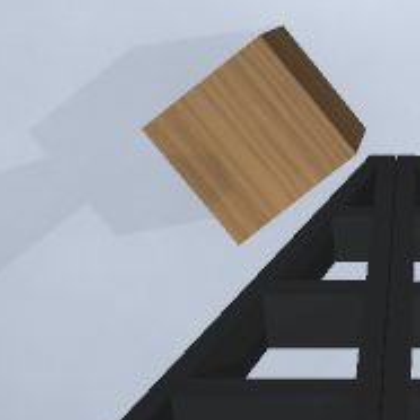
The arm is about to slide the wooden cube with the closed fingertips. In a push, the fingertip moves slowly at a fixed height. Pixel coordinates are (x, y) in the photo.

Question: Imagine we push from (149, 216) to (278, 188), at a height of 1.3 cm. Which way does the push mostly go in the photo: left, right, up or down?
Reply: right

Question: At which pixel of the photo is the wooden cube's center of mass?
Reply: (262, 128)

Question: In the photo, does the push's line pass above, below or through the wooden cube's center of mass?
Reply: Below it

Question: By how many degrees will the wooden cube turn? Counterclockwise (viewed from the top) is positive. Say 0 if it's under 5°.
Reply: 38
